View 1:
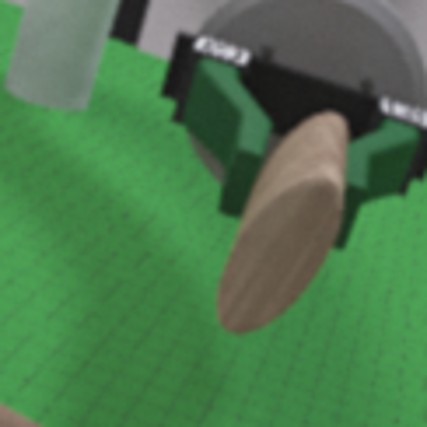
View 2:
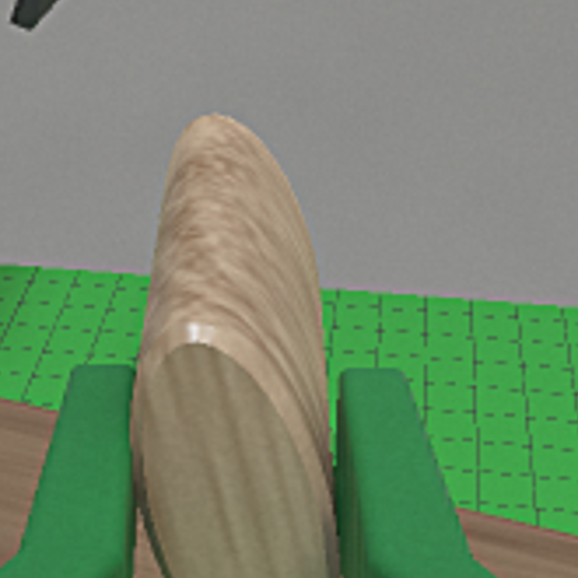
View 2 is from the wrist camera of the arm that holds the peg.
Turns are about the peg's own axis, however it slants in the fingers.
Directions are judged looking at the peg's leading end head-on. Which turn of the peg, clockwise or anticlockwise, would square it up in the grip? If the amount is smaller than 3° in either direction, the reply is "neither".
anticlockwise
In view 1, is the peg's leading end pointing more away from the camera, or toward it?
toward
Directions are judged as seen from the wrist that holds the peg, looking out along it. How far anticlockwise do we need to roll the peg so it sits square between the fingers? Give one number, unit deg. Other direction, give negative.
-14
